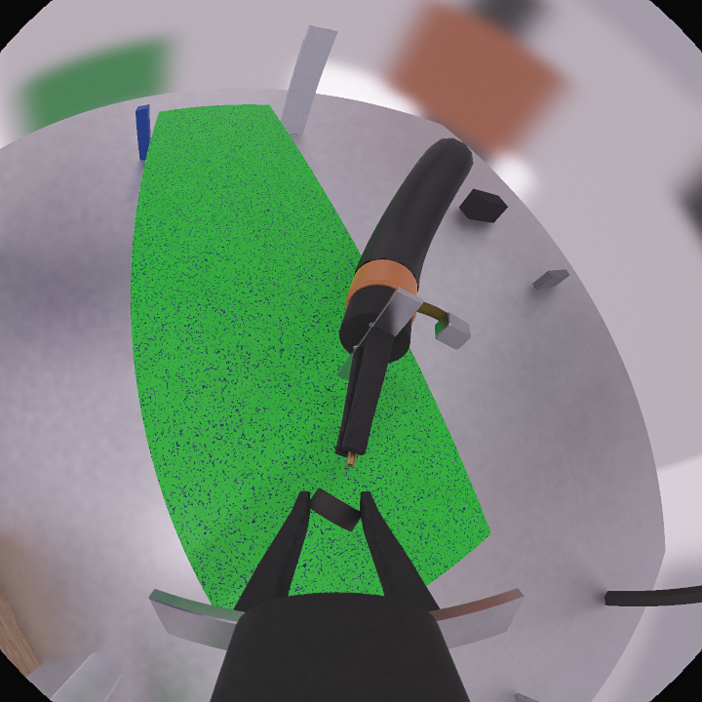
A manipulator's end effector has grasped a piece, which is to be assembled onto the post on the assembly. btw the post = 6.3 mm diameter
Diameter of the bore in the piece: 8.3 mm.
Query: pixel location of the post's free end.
(349, 466)

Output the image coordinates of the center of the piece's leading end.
(340, 500)

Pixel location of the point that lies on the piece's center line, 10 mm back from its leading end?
(332, 513)

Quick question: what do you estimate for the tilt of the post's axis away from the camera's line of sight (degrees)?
72°

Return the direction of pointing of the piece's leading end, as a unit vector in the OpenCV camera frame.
[0.51, -0.74, 0.44]

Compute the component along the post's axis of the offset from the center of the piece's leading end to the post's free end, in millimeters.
25.9 mm

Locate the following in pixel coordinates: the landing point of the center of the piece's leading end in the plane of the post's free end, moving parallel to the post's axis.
(349, 462)

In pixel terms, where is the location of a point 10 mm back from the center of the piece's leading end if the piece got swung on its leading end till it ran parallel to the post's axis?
(337, 515)

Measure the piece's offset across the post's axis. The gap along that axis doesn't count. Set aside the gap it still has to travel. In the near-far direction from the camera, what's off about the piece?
It's too near the camera.

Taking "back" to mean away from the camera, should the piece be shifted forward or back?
back

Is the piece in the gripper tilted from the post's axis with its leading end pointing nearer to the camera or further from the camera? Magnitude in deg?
Nearer, 11°

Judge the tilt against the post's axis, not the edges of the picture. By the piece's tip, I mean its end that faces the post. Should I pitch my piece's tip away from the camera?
Yes.
